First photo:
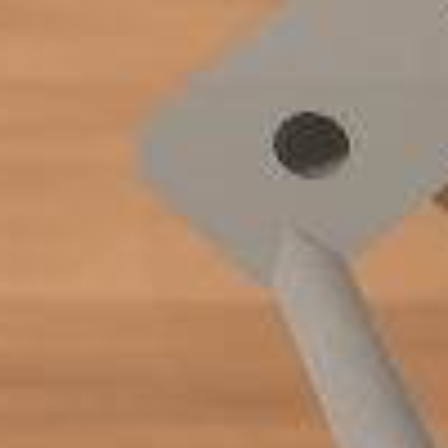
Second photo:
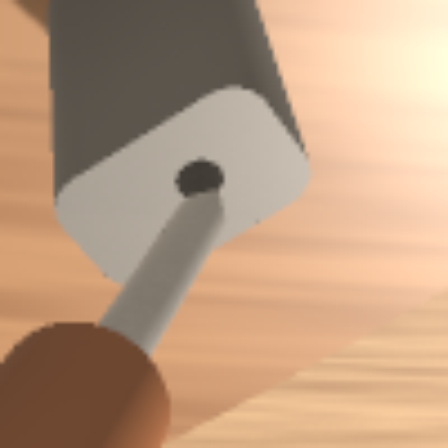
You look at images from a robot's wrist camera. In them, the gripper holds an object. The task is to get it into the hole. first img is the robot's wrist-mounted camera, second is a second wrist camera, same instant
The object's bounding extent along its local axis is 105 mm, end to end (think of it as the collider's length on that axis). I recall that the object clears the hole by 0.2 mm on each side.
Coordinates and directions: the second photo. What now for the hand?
Swing the object's tail end 15° to the right and 19° further from the camera, pivoting on its leading end. Shift the object 1.3 mm to the left and 3.5 mm further from the camera. Then push it straight in.
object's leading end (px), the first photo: (291, 229)
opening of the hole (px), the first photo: (311, 146)
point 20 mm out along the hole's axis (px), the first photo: (242, 229)
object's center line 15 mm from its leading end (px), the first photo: (343, 345)
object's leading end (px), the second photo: (215, 193)
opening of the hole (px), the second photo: (199, 180)
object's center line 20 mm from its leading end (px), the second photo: (164, 276)
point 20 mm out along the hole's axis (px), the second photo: (223, 310)
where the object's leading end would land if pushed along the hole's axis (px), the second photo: (206, 148)
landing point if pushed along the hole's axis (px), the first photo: (314, 198)
